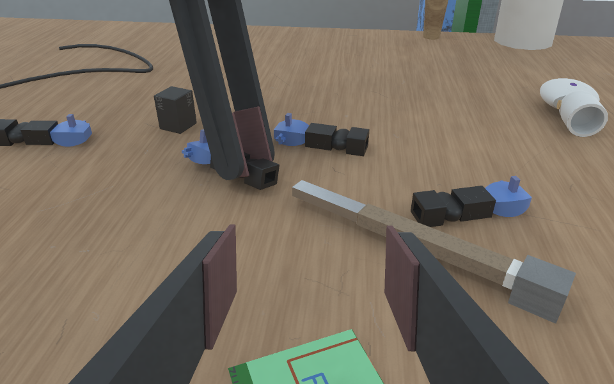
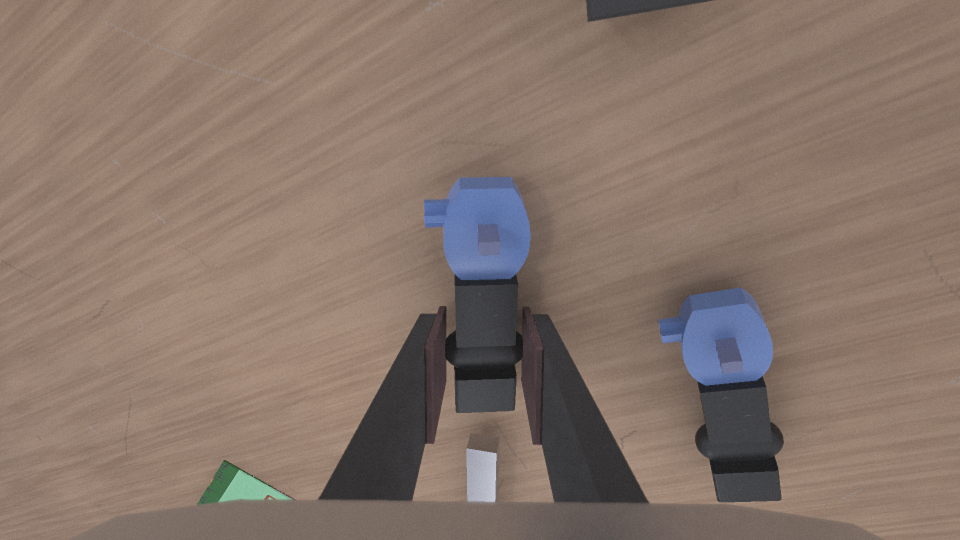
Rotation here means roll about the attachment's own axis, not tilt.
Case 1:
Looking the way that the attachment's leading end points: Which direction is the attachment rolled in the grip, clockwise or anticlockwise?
Anticlockwise
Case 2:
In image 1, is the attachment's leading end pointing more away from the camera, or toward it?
Toward
